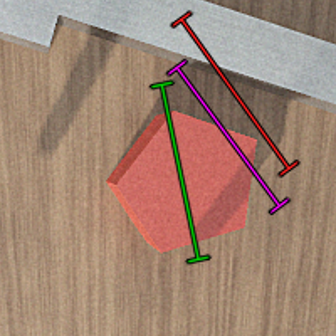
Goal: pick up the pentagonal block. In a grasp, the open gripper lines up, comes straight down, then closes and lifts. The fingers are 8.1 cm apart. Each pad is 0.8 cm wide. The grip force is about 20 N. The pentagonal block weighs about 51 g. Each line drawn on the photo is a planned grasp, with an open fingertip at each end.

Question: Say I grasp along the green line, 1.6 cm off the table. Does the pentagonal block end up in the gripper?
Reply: Yes.
